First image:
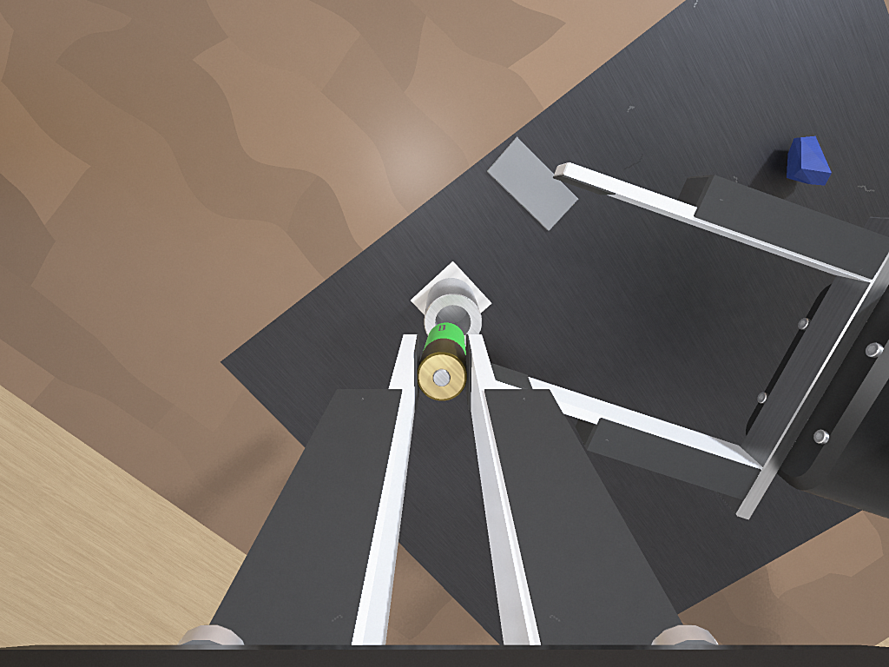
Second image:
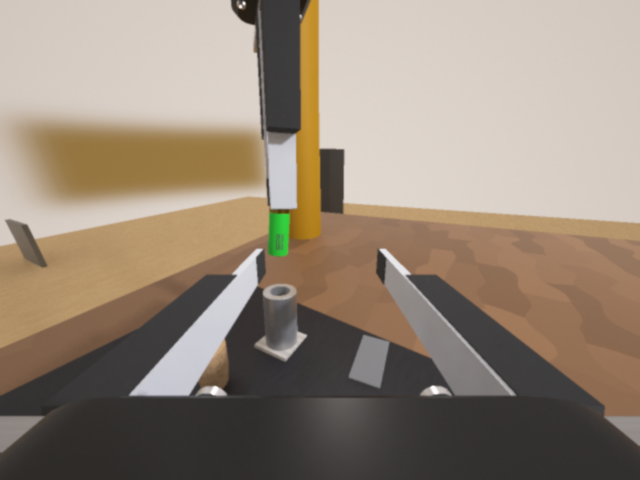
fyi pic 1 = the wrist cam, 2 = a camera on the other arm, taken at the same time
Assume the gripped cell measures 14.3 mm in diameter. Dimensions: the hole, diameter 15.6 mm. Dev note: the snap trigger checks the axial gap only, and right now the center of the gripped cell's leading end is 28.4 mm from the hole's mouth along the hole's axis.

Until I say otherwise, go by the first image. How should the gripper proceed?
Tilt the gripped cell's back end 2° right and 5° toward the bottom of the picture, pivoting on its leading end. Shift the gripped cell 3.3 mm right. Then push it straight in.
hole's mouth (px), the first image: [453, 322]
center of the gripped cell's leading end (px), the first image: [446, 340]
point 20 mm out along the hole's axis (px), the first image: [454, 334]
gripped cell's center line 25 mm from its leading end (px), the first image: [444, 356]
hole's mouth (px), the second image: [279, 290]
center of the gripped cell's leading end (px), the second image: [277, 254]
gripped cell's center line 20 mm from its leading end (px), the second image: [278, 227]
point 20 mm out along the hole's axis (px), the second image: [279, 266]
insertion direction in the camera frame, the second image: [-0.02, 0.96, 0.29]
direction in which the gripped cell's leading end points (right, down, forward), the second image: [-0.08, 0.97, 0.23]
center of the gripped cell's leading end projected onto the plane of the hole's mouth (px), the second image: [279, 289]
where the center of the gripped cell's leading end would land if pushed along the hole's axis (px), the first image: [445, 322]

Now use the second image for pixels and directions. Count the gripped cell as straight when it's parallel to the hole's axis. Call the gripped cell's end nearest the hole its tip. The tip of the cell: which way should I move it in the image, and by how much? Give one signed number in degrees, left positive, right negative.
-4°

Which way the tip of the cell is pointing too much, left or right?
It points too much to the left.
